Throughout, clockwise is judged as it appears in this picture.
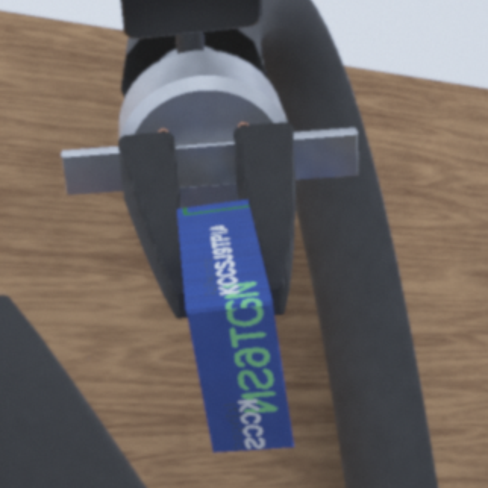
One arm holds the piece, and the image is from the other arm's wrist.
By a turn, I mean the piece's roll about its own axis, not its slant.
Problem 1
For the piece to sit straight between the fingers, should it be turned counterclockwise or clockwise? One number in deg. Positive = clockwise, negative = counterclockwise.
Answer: 5
